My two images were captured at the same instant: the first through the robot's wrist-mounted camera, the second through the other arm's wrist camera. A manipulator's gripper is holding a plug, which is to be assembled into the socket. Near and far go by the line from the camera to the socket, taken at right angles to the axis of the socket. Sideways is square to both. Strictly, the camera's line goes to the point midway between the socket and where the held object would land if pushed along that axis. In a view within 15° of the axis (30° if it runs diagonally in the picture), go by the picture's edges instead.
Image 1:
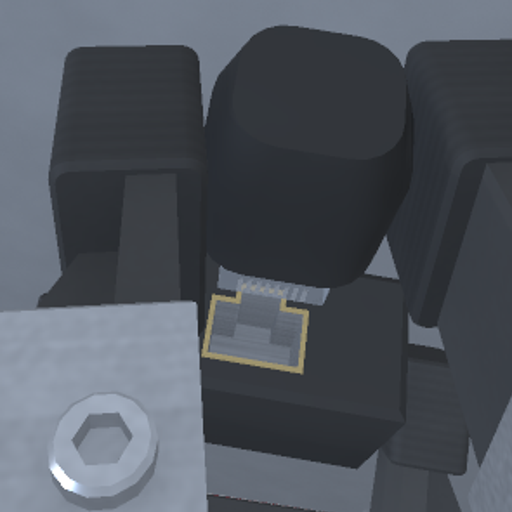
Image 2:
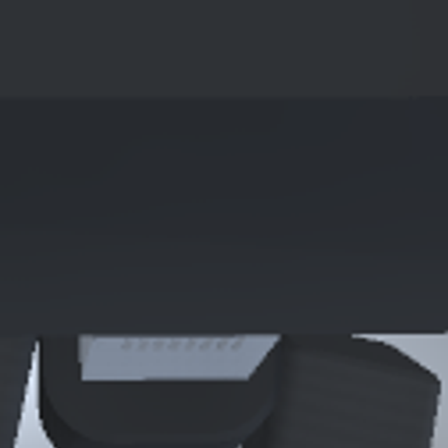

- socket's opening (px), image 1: (256, 333)
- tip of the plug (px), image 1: (273, 269)
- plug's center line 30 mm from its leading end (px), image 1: (309, 130)
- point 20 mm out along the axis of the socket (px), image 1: (270, 278)
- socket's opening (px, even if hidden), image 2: (231, 179)
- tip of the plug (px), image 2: (184, 283)
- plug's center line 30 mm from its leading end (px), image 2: (144, 370)
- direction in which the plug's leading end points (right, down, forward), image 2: [0.04, -0.47, -0.88]
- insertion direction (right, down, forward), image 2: [0.04, -0.47, -0.88]
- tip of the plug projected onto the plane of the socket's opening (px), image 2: (231, 179)
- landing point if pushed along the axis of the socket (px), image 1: (256, 332)
